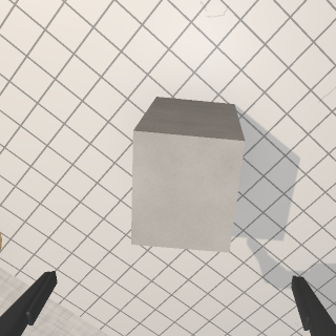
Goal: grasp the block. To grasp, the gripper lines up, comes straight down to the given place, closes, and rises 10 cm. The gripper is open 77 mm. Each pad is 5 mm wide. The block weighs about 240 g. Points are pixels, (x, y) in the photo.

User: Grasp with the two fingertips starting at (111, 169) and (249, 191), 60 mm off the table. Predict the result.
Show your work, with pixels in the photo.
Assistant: Way in: clear.
The fingers overlap it by 17 mm from their tips.
Width at the pads: 53 mm
Once gripped, the pads press on it about 5° from head-on.
Weight: about 240 g
Center of mass: (188, 166), 1 mm horizontally from the middle of where it's gripped
The pads can hold that.
Answer: It's held firmly, and lifts cleanly.
